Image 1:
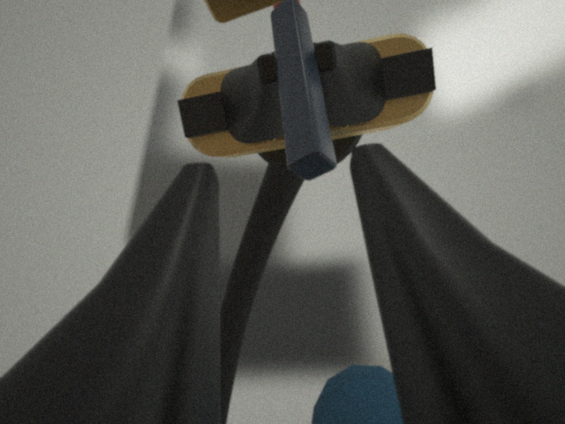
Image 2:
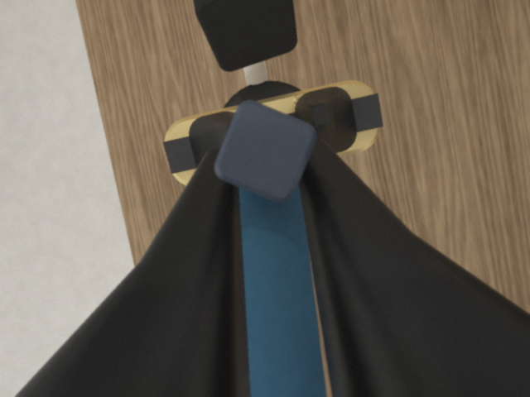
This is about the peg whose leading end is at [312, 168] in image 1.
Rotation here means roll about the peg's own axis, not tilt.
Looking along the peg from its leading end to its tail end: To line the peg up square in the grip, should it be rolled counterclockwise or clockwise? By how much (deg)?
clockwise, 29 deg
